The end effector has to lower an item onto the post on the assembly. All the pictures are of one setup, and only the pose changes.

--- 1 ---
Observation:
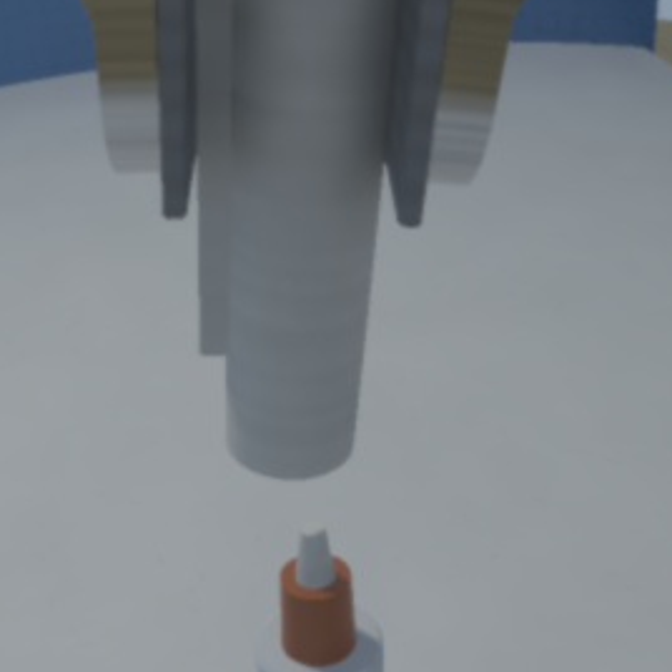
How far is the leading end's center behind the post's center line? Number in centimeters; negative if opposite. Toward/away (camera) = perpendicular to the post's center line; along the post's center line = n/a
-0.15

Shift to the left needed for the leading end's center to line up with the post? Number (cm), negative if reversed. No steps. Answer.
-0.17
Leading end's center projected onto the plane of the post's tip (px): (296, 538)

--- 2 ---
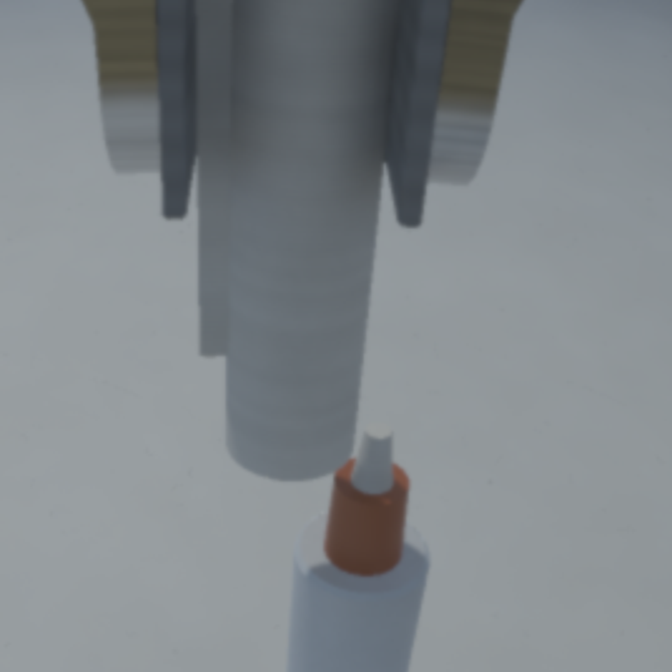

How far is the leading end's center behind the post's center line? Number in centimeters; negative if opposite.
-0.35

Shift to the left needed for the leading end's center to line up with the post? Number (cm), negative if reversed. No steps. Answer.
-0.83
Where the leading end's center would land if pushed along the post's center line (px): (289, 444)

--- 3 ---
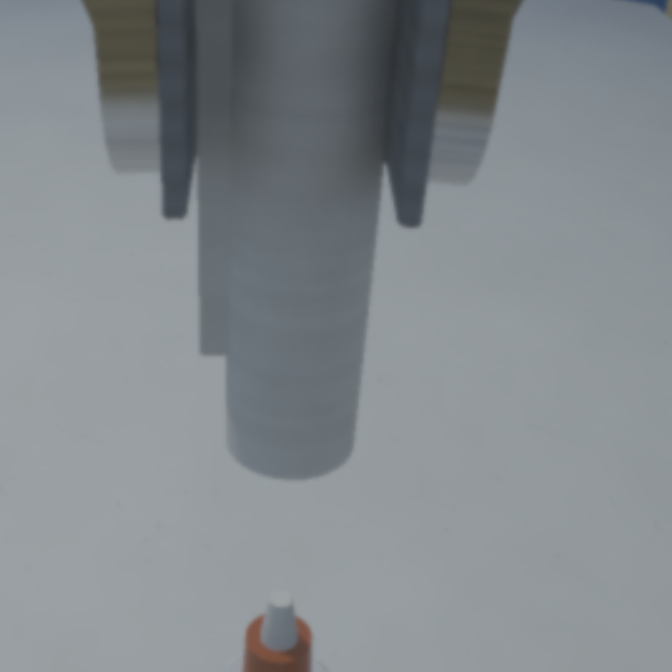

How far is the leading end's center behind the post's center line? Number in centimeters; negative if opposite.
0.00

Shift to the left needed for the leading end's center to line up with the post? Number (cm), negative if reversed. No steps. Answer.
0.00
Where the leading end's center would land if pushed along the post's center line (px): (281, 598)

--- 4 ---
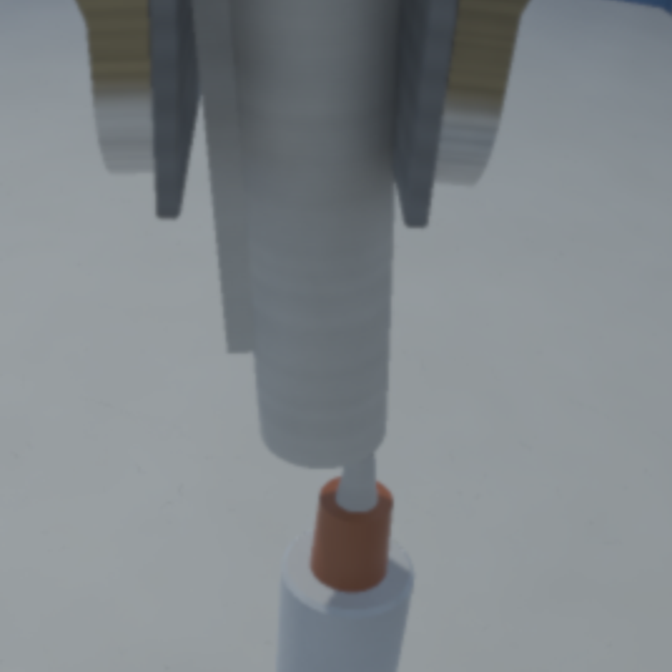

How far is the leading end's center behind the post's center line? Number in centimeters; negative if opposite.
-0.15

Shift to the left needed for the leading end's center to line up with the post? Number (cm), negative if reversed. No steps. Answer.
-0.40
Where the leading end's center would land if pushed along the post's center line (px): (320, 454)

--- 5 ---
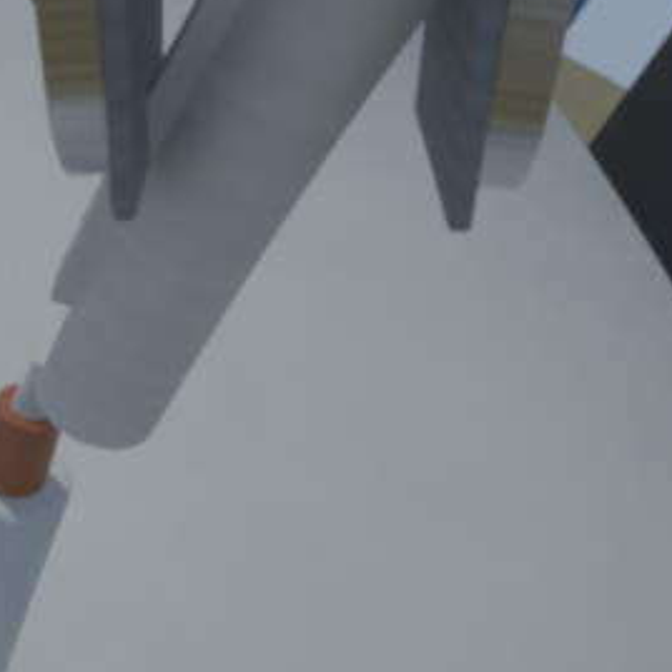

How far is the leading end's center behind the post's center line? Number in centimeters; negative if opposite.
-0.82

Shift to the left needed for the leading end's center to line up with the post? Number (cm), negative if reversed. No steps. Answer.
0.60
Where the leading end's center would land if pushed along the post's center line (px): (87, 425)

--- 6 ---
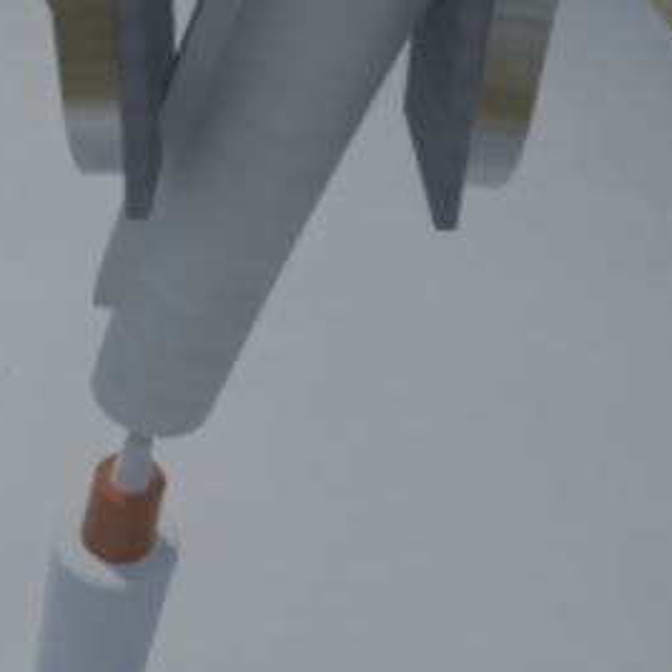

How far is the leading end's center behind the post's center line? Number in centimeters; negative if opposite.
-0.02
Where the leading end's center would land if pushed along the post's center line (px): (140, 437)

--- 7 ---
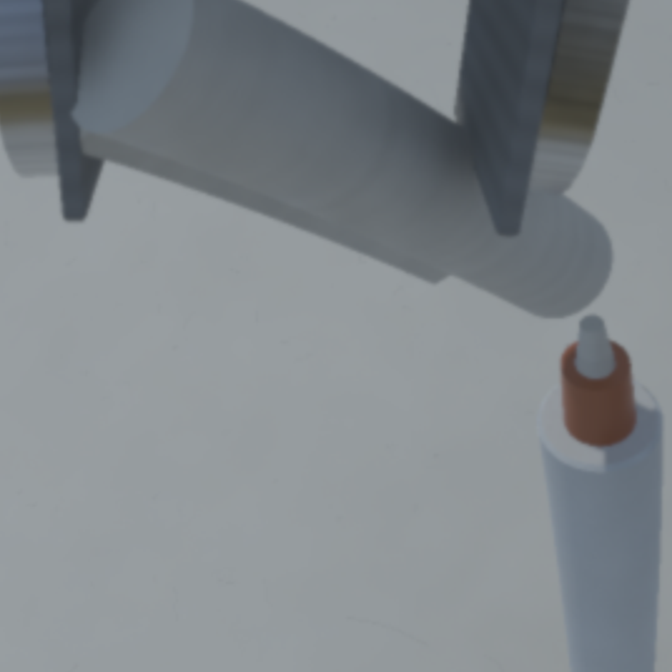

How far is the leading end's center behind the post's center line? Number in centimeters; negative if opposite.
0.25

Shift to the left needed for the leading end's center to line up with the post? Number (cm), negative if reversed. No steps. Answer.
-0.26
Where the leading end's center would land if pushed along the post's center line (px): (565, 308)

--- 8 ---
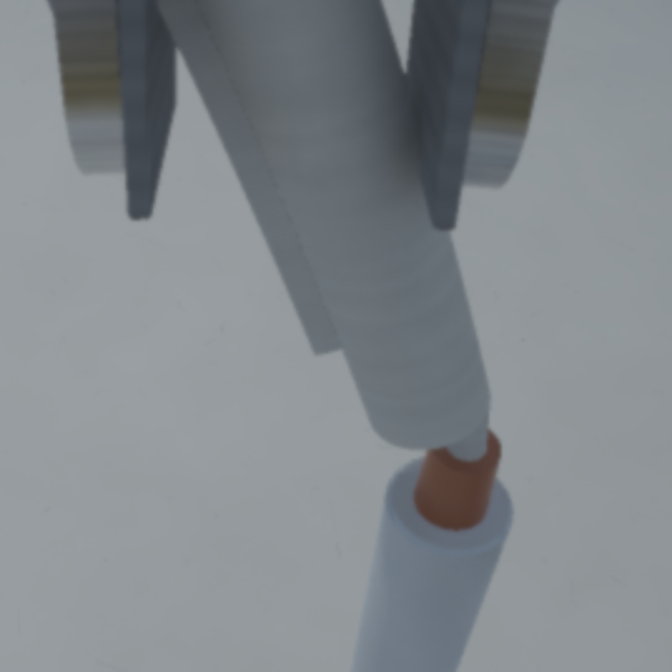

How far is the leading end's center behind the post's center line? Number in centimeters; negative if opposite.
-0.39

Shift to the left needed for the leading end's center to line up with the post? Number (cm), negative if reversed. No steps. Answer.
-0.45
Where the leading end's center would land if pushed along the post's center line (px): (426, 420)
